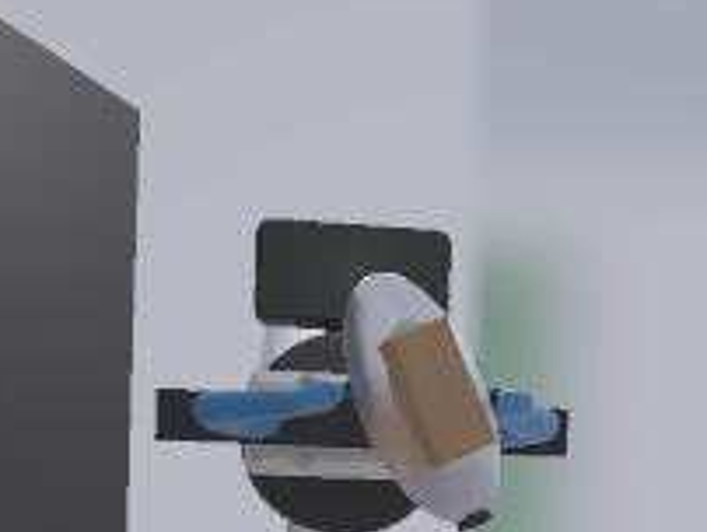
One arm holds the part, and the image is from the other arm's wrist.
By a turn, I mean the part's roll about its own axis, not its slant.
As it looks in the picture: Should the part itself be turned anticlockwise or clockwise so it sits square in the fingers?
Clockwise
